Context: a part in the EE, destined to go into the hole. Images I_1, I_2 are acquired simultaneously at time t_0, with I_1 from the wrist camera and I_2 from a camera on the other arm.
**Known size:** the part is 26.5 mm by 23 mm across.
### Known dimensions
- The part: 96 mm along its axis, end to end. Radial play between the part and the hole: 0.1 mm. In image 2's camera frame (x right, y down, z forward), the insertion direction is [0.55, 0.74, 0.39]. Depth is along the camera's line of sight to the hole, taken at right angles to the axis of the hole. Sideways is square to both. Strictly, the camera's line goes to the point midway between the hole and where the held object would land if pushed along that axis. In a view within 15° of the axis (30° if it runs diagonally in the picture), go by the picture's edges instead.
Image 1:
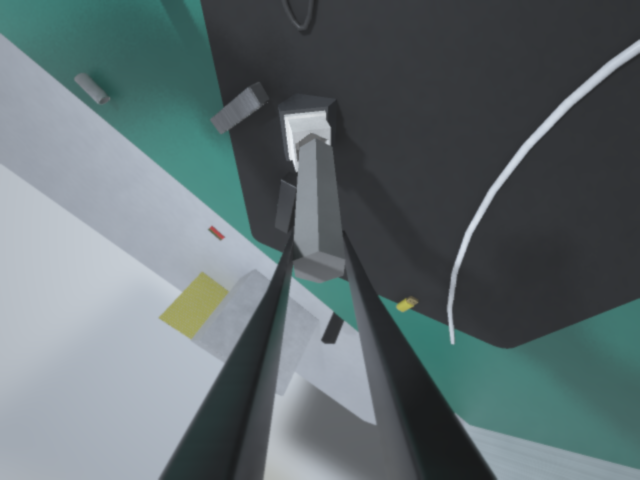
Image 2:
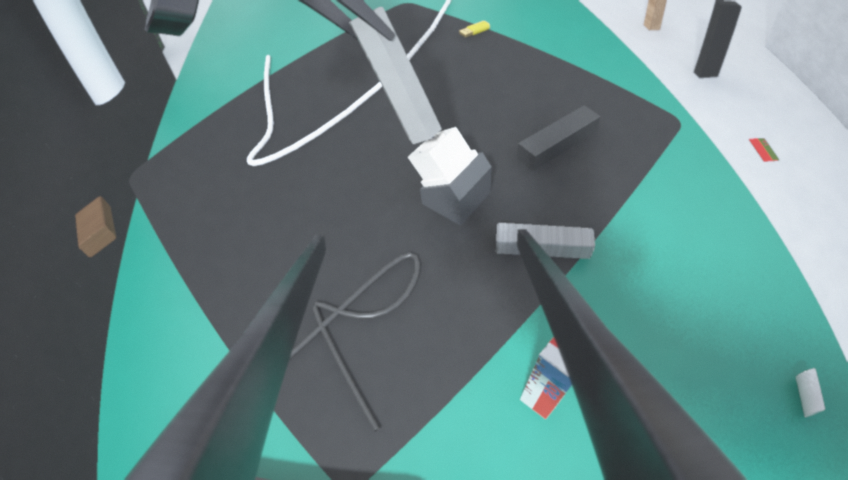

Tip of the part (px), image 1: (316,155)
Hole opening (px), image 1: (312,151)
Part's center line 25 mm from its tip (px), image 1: (316,176)
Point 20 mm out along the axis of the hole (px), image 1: (318,165)
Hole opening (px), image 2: (431,142)
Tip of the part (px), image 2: (425,134)
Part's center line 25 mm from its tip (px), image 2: (410,104)
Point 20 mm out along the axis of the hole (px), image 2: (416,119)
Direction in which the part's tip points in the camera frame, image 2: [0.41, 0.74, 0.54]
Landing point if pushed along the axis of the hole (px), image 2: (430,142)
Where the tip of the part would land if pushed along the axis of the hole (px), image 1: (314,150)
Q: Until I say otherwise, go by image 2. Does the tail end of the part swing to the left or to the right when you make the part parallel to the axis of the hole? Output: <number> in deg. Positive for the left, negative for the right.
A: 8
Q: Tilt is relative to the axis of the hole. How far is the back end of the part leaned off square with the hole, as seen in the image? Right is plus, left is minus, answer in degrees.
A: 8°
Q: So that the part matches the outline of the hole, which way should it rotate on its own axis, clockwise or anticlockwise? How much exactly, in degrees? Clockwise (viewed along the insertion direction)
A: 0 deg
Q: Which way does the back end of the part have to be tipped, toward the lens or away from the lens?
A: Away from the lens
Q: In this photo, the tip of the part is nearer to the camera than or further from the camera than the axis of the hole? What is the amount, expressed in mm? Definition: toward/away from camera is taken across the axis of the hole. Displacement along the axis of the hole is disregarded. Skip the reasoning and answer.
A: 1.0 mm further
